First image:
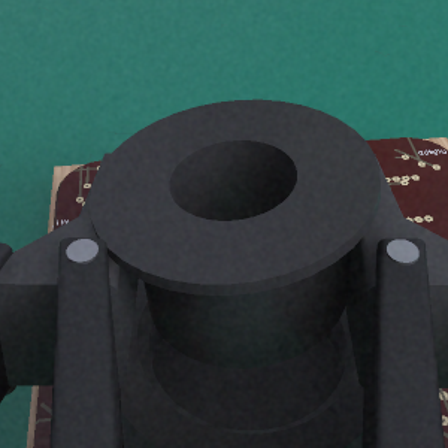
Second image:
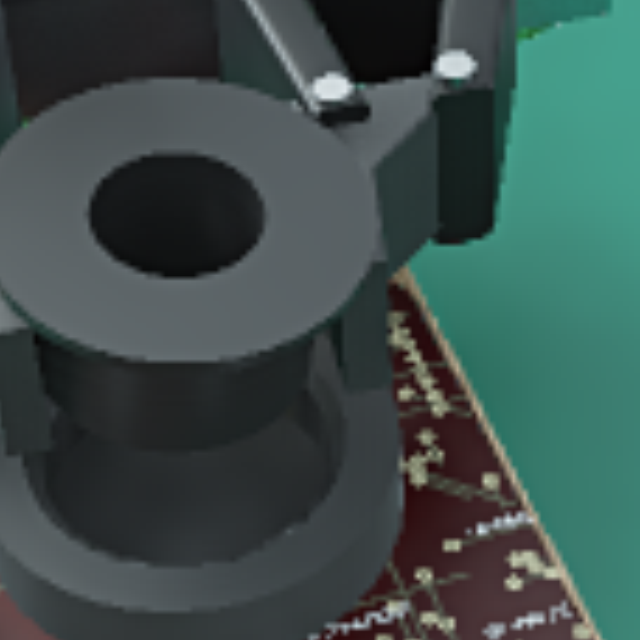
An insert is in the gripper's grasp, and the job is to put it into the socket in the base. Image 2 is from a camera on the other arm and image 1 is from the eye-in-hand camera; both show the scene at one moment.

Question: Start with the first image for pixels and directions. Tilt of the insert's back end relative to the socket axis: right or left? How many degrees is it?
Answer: 6° left
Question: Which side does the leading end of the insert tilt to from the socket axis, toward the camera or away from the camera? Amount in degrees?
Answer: 2° toward
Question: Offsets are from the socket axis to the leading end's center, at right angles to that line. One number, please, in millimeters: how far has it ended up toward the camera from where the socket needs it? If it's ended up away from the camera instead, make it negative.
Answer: +3.0 mm
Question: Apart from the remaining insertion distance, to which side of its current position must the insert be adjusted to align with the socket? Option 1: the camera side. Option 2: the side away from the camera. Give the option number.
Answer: 2
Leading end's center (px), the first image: [247, 285]
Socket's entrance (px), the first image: [247, 331]
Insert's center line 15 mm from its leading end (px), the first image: [238, 216]
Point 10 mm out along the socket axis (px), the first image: [247, 292]
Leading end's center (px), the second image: [171, 345]
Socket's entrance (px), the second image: [183, 441]
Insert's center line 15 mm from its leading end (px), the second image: [174, 260]
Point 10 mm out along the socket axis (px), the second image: [177, 388]
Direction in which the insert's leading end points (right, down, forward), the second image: [0.00, 0.65, 0.76]
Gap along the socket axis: 14.7 mm
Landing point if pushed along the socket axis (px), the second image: [181, 424]
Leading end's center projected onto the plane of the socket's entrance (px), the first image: [246, 345]
